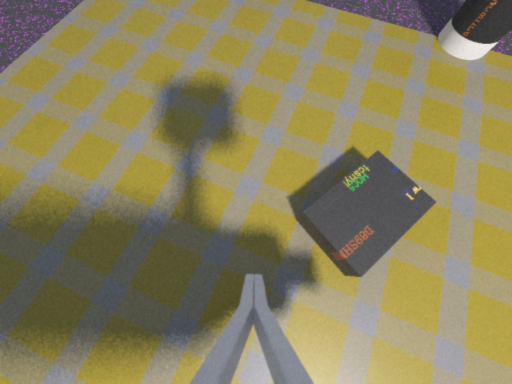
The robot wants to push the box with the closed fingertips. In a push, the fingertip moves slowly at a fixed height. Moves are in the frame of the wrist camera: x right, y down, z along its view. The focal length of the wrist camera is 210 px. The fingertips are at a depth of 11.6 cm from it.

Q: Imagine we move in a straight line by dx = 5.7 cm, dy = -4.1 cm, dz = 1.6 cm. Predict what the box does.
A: It slides, and turns clockwise by about 15° (seen from above).

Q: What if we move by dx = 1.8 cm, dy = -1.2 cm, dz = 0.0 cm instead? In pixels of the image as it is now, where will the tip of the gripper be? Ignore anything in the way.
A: [285, 262]
